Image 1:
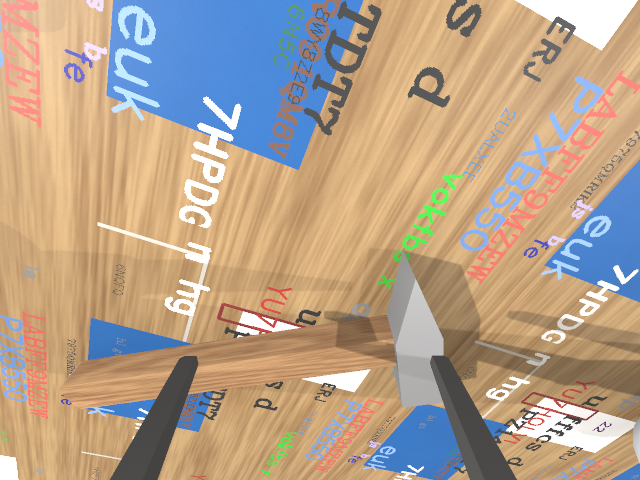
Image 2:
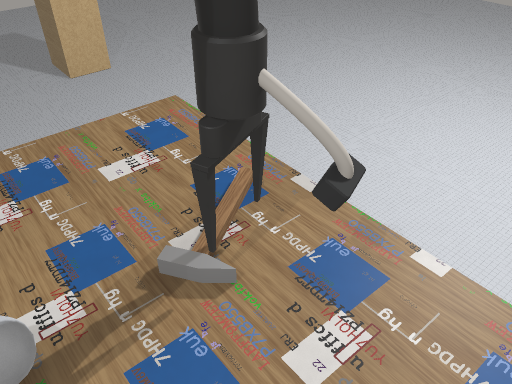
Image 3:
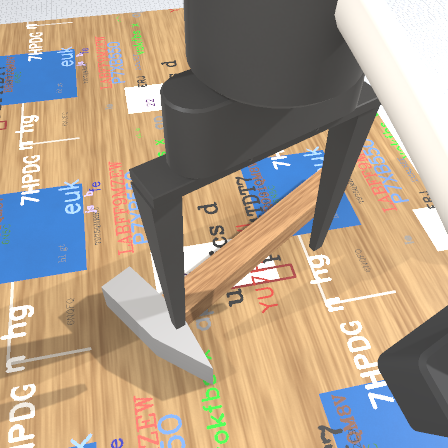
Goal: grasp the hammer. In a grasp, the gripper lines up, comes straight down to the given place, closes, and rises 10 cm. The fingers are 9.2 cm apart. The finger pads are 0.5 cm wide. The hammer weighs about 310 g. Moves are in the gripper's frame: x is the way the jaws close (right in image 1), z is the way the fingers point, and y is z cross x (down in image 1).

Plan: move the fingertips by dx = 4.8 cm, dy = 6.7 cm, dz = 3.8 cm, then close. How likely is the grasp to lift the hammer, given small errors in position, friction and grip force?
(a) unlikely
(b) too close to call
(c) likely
a

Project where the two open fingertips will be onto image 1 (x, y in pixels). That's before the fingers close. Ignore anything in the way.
[318, 382] and [469, 382]

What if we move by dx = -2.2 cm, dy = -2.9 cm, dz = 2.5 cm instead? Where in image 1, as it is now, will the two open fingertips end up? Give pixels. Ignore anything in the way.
[150, 263] and [372, 263]

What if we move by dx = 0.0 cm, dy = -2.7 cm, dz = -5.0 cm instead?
[101, 464] and [523, 461]

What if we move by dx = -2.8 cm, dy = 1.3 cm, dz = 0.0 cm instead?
[133, 380] and [357, 380]

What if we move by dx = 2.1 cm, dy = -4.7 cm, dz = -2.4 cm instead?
[218, 312] and [576, 312]
